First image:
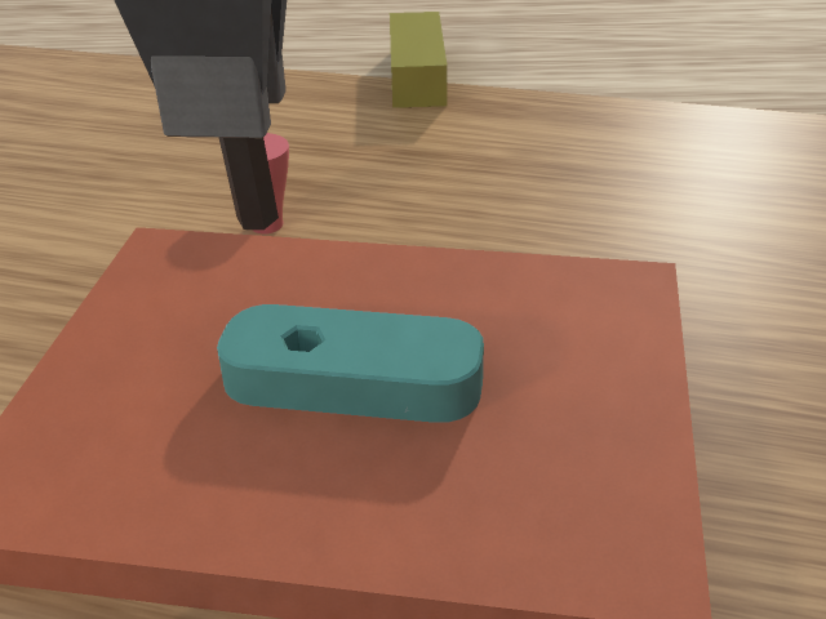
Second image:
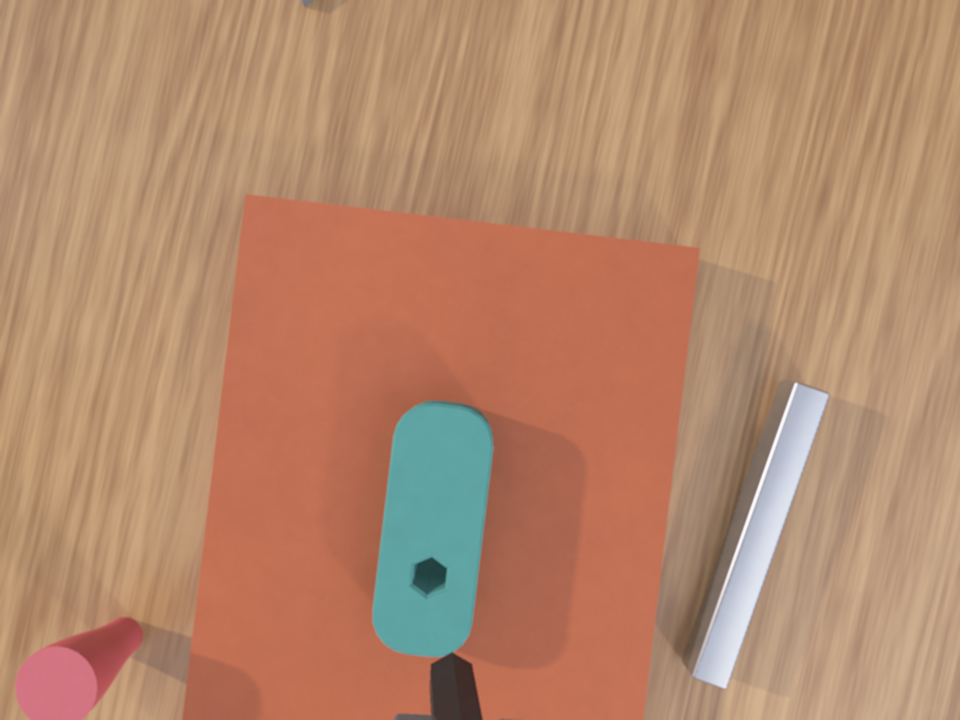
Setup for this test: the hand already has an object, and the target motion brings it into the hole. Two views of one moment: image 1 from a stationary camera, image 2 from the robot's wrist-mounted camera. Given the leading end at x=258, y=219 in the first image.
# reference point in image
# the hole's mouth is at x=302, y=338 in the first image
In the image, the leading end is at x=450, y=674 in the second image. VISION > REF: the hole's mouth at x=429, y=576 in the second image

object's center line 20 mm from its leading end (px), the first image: x=242, y=141
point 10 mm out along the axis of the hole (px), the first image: x=298, y=305
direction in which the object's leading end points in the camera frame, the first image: [0.06, 0.73, 0.69]
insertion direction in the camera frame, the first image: [0.02, 0.80, 0.59]
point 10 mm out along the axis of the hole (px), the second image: x=425, y=591
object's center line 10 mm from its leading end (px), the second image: x=454, y=704
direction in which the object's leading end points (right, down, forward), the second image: [-0.11, -0.03, 0.99]
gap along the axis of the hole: 38 mm
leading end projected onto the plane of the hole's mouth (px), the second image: x=458, y=597
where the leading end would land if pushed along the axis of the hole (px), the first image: x=276, y=357
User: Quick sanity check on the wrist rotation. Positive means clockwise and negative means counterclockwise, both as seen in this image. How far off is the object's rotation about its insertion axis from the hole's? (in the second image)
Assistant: -4°
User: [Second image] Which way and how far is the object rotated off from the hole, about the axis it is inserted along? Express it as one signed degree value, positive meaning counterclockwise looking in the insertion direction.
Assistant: +4°
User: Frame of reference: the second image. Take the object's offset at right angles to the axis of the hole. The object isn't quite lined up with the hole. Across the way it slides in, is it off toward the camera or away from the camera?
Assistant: away
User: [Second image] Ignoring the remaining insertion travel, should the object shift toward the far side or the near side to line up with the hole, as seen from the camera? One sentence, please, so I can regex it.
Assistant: It should shift toward the near side.
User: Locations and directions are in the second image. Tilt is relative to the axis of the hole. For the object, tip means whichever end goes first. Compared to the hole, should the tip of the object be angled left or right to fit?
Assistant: Right.
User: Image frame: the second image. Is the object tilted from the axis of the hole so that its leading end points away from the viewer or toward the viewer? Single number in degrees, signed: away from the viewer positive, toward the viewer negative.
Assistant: 0
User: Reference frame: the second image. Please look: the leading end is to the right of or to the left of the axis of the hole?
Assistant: right
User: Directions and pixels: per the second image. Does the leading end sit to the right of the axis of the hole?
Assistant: yes
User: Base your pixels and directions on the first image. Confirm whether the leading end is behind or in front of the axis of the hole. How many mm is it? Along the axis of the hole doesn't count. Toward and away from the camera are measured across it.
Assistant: in front, 6 mm
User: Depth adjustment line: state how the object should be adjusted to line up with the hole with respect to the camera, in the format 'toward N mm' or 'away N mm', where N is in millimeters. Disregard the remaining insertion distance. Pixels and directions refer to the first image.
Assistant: away 6 mm
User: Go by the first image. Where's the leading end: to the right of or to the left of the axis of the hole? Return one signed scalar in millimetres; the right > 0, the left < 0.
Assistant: -7
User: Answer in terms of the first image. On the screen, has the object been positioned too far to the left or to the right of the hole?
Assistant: It has been positioned too far to the left.
